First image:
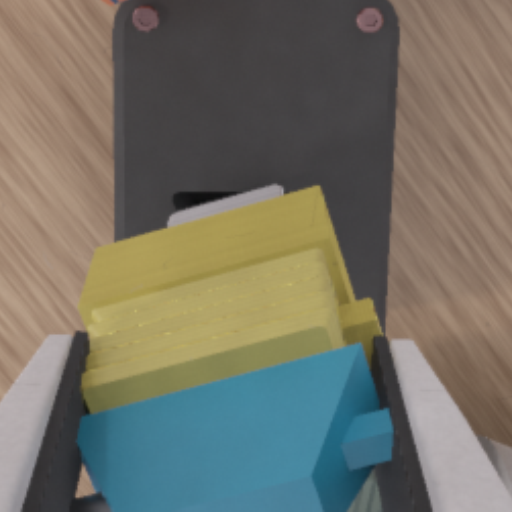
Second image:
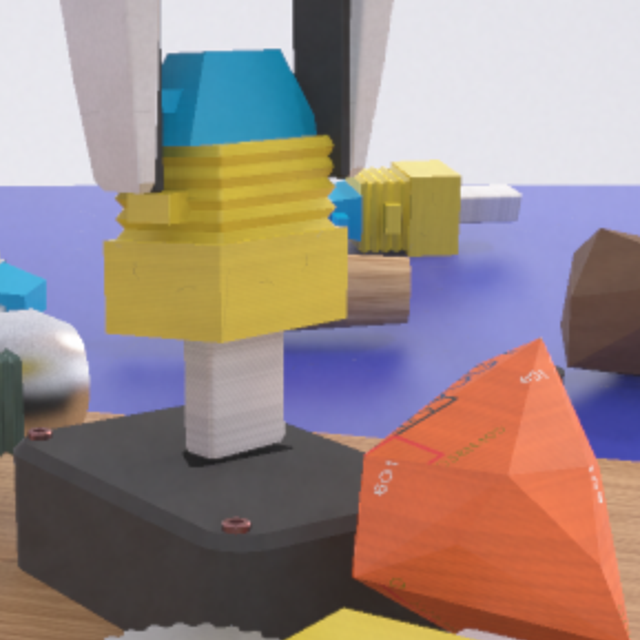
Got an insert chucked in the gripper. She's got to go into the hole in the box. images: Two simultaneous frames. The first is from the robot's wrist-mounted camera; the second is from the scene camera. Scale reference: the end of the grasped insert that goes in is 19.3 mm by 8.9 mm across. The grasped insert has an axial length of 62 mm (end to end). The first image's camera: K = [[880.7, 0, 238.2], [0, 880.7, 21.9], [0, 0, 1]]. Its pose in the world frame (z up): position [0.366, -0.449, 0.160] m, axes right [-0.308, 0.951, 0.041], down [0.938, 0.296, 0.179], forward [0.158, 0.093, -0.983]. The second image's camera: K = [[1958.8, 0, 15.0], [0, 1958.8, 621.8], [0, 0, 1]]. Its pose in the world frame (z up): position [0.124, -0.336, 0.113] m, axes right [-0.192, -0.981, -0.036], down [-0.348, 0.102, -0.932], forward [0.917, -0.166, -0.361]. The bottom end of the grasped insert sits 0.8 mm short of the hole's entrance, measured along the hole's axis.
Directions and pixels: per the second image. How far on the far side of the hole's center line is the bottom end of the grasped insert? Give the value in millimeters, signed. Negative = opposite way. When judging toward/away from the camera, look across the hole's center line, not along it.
-0.1

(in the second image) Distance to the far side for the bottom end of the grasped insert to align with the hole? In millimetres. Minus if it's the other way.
0.1

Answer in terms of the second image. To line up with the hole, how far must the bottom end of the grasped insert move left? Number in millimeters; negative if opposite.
-0.1

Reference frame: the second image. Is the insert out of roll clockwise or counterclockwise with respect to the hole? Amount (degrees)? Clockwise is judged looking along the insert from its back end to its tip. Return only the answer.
18 degrees counterclockwise

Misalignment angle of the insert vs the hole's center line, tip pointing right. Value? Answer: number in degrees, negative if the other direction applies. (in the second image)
1

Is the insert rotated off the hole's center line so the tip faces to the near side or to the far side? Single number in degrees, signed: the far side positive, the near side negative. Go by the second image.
-5

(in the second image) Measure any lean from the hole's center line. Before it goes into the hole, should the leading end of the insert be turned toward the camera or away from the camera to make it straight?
away
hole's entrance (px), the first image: (231, 219)
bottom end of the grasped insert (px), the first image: (232, 220)
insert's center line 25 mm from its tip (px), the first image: (230, 308)
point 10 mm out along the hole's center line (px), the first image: (233, 244)
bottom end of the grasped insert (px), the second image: (228, 446)
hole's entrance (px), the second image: (229, 451)
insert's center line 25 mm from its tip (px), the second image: (227, 292)
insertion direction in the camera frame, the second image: [0.04, 0.93, 0.36]
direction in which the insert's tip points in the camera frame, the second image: [0.04, 0.96, 0.27]
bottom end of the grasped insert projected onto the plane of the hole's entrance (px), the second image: (228, 451)
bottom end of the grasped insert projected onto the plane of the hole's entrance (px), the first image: (232, 219)
